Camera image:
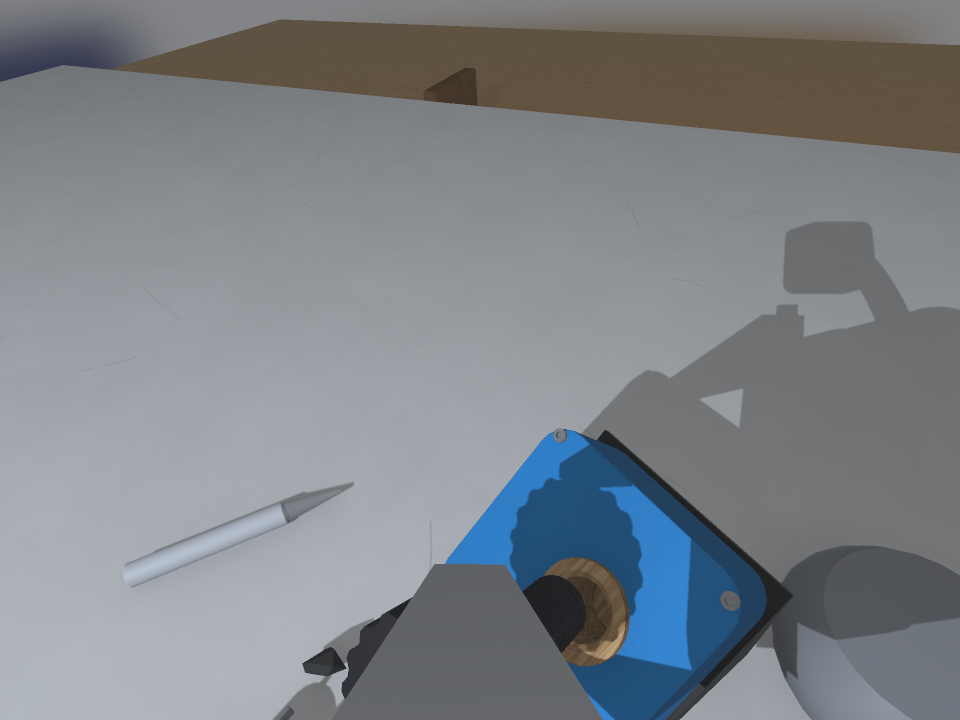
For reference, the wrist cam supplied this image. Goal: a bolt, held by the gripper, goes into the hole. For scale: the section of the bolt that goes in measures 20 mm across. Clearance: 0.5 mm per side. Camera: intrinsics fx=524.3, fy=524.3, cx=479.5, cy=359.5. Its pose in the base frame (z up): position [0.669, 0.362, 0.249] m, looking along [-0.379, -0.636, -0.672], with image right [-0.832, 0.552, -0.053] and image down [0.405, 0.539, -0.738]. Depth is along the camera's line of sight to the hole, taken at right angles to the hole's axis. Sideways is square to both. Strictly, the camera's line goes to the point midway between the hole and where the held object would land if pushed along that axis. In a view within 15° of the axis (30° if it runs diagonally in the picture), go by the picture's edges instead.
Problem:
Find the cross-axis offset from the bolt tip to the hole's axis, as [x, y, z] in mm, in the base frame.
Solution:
[1.5, 1.3, -1.3]
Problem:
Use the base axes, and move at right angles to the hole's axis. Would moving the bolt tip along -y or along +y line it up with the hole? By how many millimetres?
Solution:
1 mm +y
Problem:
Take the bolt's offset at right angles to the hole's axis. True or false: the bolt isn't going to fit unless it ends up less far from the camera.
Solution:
False
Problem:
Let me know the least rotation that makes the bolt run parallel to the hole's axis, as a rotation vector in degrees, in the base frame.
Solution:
[10, -10, -9]
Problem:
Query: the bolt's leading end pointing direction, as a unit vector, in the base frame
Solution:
[-0.76, -0.24, -0.61]
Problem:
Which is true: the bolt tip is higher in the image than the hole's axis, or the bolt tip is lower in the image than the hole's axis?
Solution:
Higher
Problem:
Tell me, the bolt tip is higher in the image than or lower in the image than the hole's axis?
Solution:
Higher
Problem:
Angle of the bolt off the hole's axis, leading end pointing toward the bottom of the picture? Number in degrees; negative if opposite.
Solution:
-17
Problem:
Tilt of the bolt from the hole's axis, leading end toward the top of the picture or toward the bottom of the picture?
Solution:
Up
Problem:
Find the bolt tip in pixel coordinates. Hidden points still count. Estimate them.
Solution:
(557, 605)
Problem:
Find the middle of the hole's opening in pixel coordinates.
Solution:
(577, 610)
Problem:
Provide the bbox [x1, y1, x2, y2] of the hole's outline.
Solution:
[550, 576, 606, 645]
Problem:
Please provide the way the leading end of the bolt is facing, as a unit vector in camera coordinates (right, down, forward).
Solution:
[0.53, 0.01, 0.85]
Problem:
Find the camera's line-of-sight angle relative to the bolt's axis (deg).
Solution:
33
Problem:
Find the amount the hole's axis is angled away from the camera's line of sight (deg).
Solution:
27
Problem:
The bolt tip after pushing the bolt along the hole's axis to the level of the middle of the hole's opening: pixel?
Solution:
(578, 602)
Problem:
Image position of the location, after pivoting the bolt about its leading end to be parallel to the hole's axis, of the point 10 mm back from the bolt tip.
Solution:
(541, 607)
